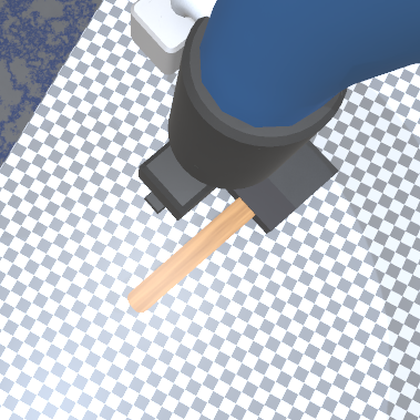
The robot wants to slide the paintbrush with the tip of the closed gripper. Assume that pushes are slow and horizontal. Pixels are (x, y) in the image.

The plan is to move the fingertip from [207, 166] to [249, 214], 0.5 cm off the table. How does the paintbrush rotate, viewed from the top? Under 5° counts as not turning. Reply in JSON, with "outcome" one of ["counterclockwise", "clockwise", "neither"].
{"outcome": "neither"}
